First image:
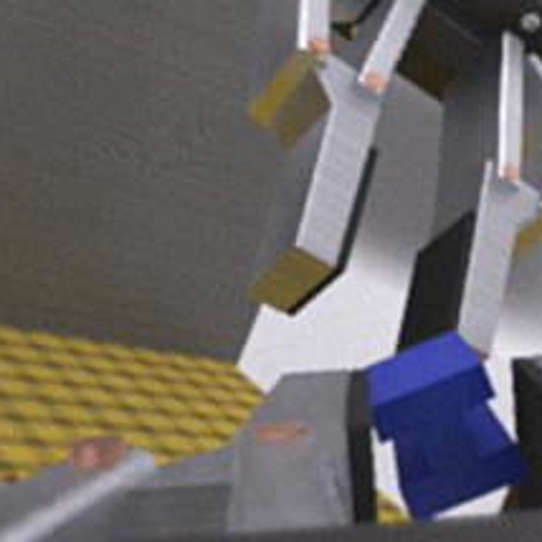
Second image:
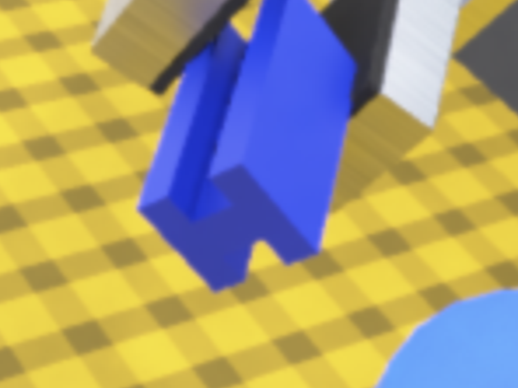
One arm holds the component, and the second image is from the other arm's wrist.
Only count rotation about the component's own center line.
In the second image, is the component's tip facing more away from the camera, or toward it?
toward
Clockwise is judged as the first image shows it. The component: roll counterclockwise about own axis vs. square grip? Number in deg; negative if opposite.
18
